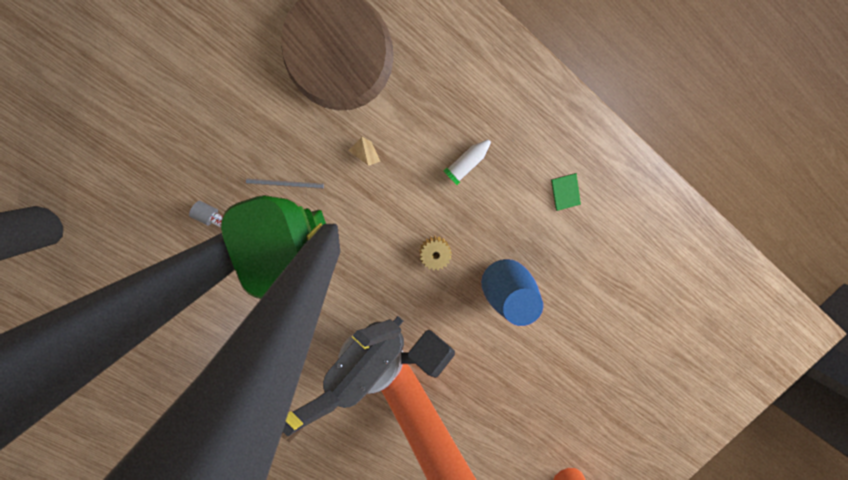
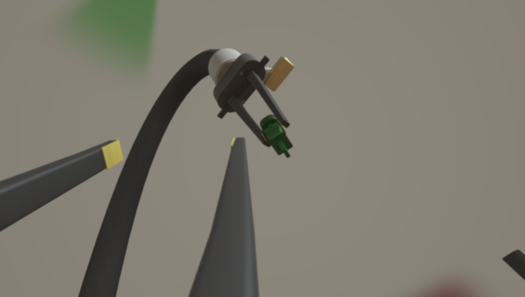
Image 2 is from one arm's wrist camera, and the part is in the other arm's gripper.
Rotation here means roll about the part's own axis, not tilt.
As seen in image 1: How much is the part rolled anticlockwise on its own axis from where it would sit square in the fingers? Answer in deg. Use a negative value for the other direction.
16.7
